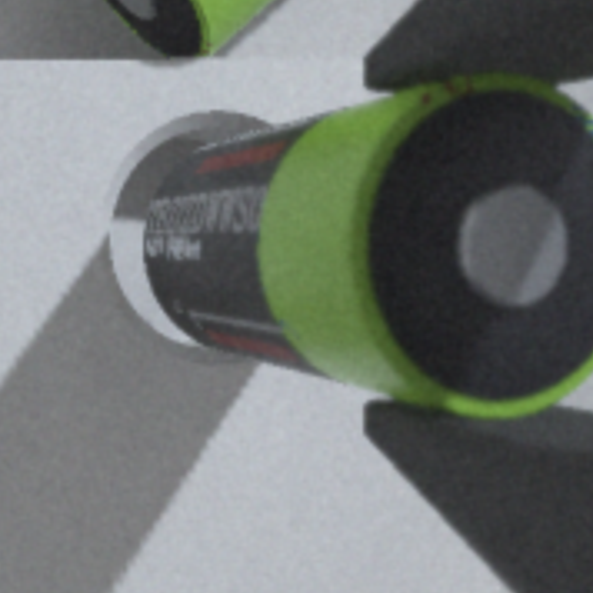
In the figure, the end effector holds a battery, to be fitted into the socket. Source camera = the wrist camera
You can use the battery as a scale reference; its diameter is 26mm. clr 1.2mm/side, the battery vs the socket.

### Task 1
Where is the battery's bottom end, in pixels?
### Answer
[244, 246]
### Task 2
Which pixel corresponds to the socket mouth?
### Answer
[222, 238]
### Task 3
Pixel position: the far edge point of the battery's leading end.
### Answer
[340, 244]
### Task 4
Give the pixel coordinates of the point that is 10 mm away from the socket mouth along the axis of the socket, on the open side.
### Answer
[253, 237]
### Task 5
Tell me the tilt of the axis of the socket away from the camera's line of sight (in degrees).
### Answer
22°
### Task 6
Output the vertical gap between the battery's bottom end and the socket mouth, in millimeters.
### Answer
7 mm
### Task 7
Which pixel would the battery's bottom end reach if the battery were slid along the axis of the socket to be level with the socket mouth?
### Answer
[223, 246]
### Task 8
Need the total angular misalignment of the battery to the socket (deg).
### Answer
0°
